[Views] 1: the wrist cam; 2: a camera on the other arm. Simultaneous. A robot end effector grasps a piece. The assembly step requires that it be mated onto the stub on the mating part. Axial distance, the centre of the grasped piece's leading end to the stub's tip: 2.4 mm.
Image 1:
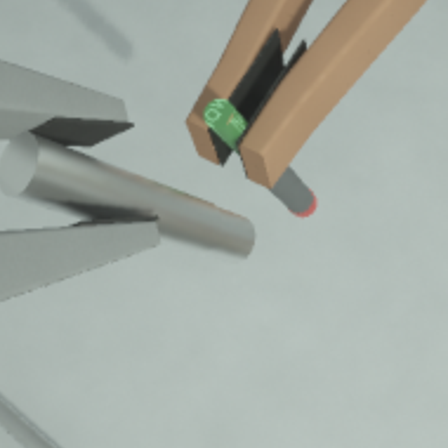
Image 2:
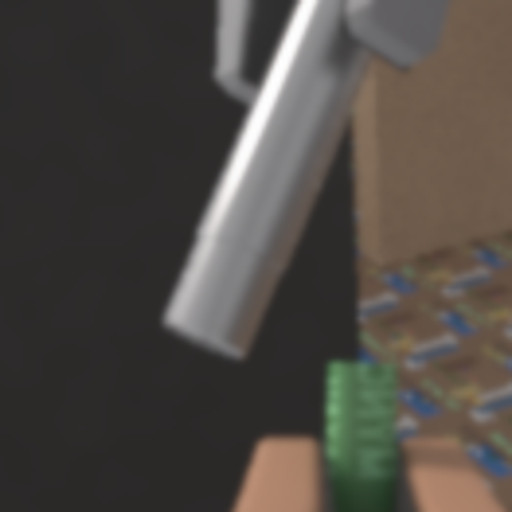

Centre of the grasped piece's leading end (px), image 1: (236, 240)
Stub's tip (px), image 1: (218, 113)
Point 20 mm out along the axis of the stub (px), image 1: (194, 87)
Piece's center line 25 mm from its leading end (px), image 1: (166, 216)
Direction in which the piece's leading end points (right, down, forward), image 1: [0.50, 0.26, 0.83]
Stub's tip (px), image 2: (363, 363)
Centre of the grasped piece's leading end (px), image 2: (203, 342)
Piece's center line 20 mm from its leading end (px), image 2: (259, 211)
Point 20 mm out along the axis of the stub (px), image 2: (365, 192)
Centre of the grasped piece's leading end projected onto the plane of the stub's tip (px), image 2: (203, 359)
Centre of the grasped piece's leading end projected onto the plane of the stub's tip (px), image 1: (239, 242)
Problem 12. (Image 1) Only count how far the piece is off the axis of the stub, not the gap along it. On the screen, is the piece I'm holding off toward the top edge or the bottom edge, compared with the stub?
bottom
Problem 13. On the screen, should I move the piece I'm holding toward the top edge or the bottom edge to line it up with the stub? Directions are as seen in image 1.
top
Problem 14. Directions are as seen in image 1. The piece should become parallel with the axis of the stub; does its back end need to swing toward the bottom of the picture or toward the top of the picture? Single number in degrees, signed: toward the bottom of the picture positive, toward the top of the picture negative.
3
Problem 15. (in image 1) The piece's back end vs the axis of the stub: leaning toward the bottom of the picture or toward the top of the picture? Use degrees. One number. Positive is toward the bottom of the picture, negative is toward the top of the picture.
-3
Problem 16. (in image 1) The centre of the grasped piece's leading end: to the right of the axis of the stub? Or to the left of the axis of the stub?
Right
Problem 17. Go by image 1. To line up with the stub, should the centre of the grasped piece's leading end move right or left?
Left
